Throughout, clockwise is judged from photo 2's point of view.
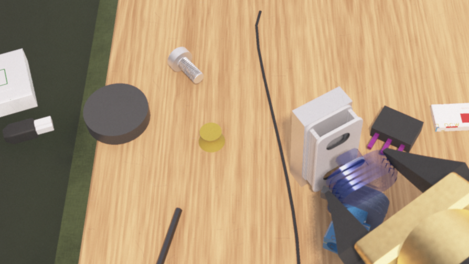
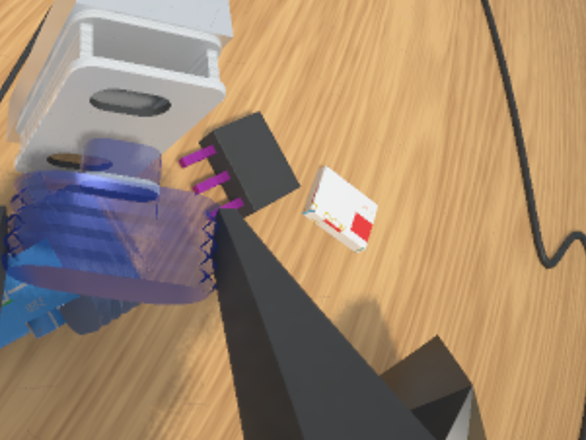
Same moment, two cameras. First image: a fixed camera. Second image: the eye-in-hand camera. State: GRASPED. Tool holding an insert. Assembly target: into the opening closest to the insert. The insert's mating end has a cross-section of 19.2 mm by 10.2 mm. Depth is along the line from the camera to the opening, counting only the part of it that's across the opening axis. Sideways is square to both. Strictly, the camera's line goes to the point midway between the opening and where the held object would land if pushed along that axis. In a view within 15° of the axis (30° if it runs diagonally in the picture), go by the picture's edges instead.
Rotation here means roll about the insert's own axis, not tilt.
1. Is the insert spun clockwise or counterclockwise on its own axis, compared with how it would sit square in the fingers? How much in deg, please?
Clockwise, 7 degrees
